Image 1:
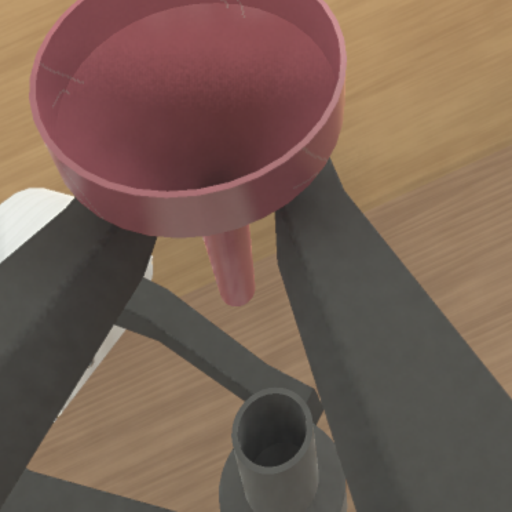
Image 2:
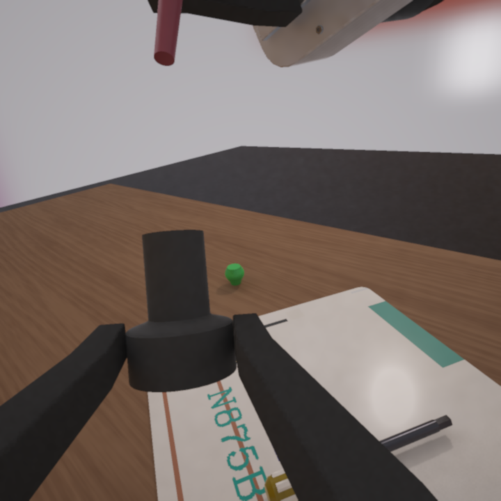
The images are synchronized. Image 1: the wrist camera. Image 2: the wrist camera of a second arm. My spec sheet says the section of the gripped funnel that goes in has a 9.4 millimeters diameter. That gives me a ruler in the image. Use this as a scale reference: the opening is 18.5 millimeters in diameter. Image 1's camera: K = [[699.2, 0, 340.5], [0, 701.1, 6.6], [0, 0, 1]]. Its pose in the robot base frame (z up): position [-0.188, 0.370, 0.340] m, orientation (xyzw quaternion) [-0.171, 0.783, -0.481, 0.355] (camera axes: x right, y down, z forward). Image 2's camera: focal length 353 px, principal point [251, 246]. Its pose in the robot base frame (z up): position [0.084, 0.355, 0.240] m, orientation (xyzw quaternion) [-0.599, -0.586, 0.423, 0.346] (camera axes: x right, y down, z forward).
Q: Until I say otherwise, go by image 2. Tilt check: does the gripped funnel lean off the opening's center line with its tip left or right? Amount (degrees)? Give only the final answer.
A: Left, 9°

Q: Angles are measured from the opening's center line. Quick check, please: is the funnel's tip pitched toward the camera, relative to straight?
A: Yes

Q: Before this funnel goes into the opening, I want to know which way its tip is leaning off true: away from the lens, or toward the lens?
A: Toward the lens

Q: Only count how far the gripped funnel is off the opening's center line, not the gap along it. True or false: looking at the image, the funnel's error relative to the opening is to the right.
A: True

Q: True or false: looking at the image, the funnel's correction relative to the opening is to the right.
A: False

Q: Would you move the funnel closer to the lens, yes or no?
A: No

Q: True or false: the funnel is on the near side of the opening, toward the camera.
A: True
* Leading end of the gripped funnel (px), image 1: [237, 288]
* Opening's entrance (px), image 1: [272, 428]
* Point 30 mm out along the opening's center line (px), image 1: [261, 368]
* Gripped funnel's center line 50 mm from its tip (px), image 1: [212, 161]
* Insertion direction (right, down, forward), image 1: [0.03, 0.83, 0.56]
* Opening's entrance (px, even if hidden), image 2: [173, 233]
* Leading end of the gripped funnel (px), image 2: [164, 58]
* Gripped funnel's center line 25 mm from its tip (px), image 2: [170, 1]
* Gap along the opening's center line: 64 mm
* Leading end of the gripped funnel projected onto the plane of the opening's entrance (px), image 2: [178, 232]
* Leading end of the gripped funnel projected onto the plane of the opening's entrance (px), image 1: [265, 433]
